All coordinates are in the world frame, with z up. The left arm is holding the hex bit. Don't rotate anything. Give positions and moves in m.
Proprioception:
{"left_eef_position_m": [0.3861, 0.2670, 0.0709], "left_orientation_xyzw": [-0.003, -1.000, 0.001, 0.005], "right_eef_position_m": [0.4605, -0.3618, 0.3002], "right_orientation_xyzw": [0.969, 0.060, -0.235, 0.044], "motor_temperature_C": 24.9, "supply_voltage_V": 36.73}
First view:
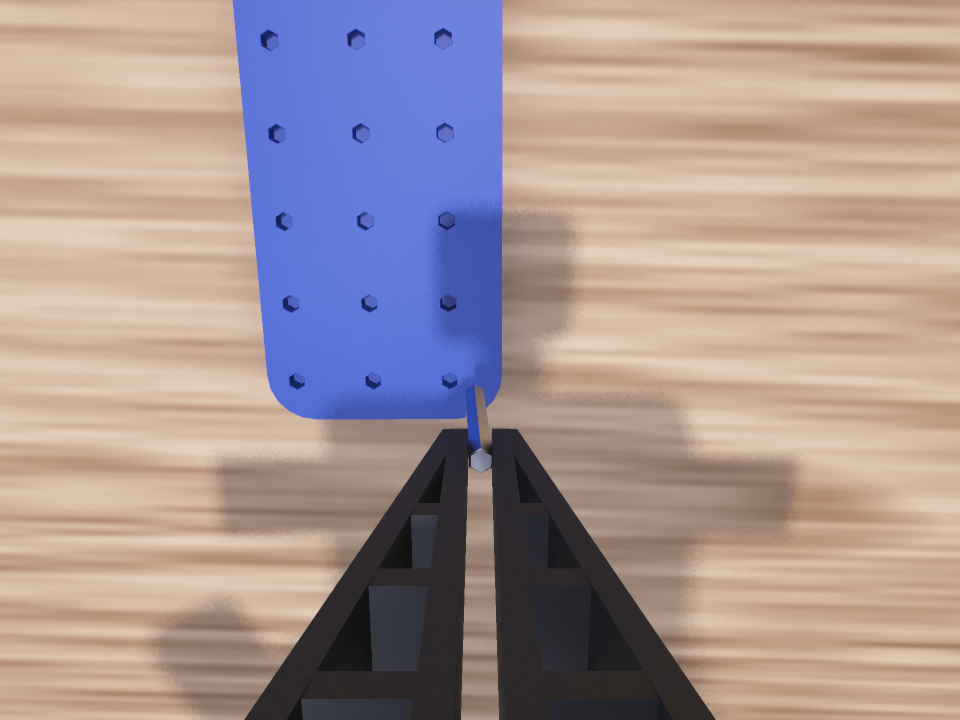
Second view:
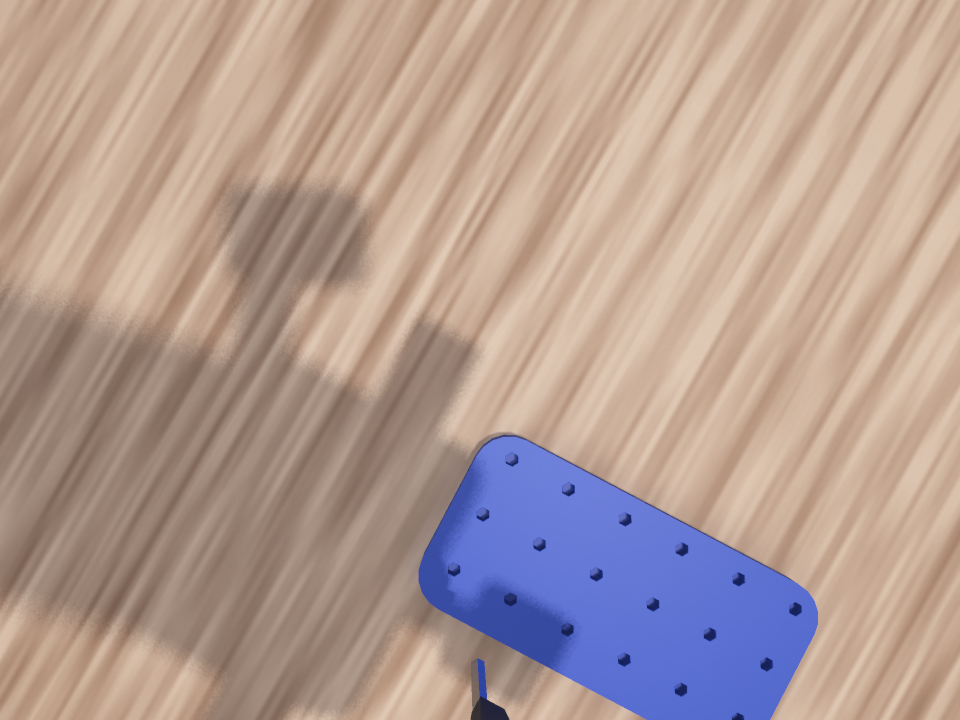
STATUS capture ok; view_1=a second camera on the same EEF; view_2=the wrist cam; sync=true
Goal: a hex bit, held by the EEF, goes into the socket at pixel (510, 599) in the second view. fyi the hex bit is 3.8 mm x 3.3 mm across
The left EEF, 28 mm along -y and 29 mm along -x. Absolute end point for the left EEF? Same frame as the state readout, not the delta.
[0.3571, 0.2390, 0.0709]
